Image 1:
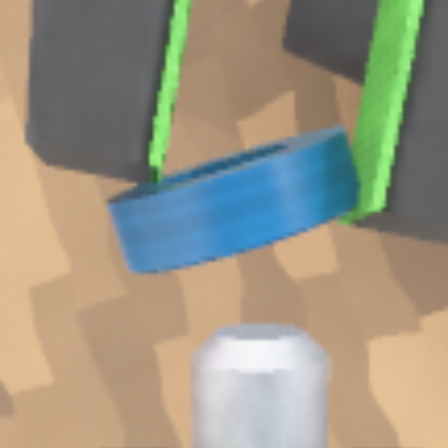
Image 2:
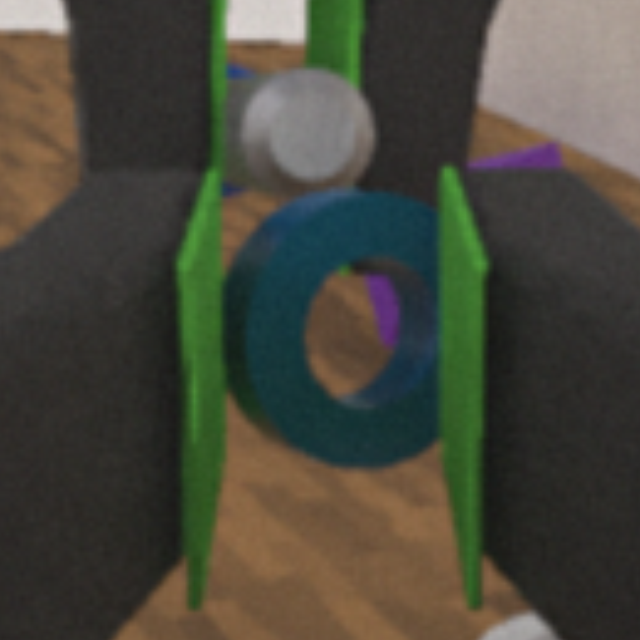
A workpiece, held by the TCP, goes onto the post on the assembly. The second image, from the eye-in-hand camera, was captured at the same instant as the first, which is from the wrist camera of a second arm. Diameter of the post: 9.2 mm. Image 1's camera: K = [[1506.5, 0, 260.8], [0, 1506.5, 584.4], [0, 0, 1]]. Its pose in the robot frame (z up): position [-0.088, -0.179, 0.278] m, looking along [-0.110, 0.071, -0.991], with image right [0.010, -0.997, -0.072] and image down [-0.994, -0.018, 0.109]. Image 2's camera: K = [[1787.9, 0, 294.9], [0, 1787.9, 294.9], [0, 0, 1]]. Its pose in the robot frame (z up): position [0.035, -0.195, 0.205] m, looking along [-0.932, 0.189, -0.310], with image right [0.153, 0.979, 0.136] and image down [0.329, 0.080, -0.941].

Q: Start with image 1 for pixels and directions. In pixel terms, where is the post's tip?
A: (259, 331)

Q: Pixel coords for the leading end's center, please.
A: (245, 235)

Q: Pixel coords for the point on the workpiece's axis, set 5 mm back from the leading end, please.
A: (225, 167)

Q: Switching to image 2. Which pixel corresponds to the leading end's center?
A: (335, 324)

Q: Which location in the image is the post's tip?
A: (312, 135)

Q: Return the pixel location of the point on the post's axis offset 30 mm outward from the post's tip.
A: (423, 142)

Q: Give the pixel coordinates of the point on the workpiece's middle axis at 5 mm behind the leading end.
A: (372, 332)

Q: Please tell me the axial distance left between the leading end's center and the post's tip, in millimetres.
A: 5 mm

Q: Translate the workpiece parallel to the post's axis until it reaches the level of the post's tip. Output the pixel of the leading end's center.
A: (321, 316)

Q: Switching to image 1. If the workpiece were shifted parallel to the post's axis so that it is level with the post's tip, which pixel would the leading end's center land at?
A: (246, 301)

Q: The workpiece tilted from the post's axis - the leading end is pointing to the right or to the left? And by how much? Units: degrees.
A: Right, 16°

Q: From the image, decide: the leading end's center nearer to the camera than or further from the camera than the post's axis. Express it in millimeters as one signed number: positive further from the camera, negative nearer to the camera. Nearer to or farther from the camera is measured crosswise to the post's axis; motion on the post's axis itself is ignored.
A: 12
